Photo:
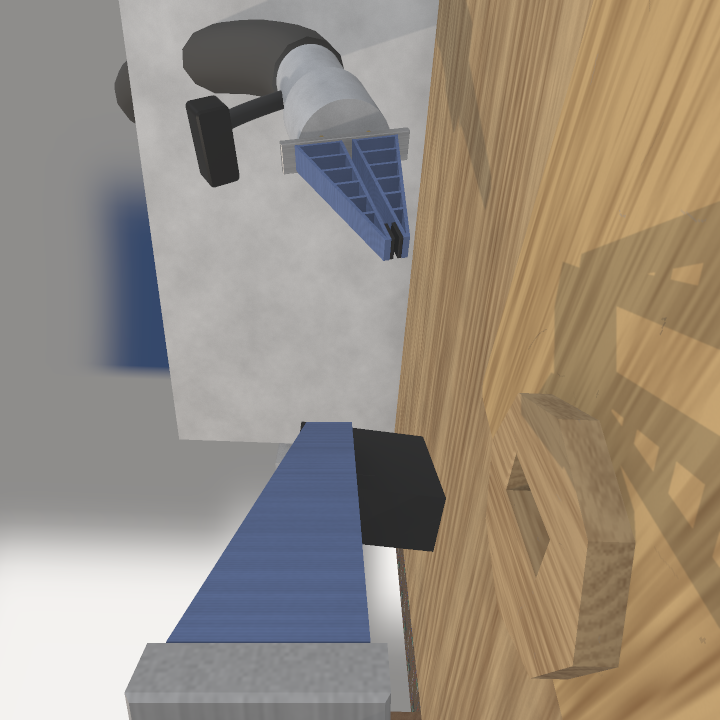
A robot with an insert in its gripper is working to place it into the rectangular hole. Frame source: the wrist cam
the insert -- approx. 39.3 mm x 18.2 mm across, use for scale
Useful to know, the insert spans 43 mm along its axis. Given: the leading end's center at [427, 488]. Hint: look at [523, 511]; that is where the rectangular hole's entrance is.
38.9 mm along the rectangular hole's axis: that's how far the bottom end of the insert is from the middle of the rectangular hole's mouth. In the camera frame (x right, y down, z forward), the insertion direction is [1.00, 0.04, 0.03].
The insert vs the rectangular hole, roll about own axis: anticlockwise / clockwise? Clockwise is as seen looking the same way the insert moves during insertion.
Anticlockwise

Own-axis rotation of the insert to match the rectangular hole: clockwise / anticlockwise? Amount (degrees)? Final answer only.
Clockwise, 14°

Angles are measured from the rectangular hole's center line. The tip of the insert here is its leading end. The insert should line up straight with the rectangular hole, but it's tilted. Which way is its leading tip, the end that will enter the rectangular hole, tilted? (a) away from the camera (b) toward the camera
a

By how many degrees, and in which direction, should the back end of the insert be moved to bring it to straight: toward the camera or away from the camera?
5°, away from the camera

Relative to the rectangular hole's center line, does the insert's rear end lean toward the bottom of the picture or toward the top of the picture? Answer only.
Up

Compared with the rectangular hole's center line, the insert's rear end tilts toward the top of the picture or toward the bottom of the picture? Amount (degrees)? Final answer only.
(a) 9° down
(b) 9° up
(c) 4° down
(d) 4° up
d

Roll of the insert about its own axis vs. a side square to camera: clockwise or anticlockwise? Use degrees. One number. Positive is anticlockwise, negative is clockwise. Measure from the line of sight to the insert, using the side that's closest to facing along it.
-30

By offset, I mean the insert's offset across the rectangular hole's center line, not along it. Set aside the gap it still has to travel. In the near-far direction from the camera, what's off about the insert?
It's too near the camera.

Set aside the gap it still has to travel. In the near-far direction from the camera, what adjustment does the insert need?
Move it farther from the camera.
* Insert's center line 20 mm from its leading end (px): [366, 481]
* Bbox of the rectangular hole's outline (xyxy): [504, 452, 548, 579]
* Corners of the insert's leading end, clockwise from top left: [423, 436], [446, 498], [433, 551], [413, 481]
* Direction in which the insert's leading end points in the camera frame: [0.99, 0.13, 0.08]
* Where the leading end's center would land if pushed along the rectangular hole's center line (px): [546, 492]
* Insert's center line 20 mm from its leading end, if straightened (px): [366, 486]
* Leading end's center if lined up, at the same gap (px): [417, 508]
